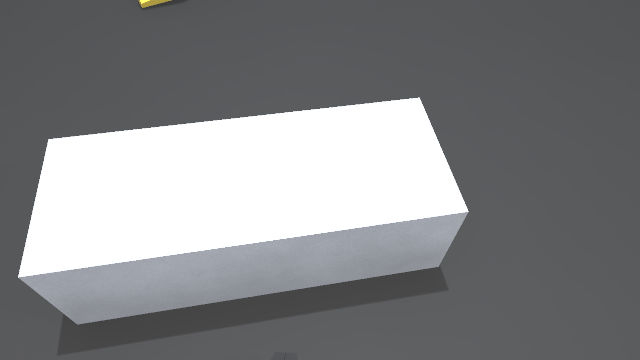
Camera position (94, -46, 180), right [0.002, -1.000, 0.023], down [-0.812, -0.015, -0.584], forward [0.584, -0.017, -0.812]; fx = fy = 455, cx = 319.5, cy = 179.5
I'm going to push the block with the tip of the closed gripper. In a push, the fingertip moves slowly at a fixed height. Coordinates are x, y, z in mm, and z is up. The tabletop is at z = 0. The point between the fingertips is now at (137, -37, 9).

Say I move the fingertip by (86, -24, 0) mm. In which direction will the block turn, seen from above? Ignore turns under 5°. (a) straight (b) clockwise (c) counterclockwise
c

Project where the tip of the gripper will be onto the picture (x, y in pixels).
(345, 168)
